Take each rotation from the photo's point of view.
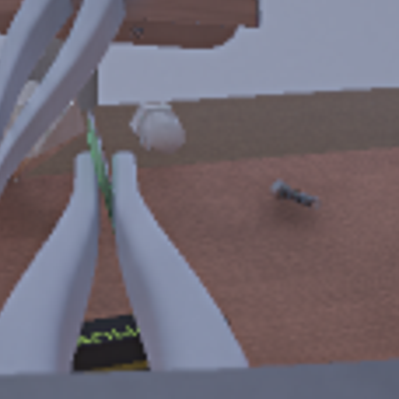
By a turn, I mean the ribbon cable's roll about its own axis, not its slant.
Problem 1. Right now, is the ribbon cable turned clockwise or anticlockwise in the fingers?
Anticlockwise
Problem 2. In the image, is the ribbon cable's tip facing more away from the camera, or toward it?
Away
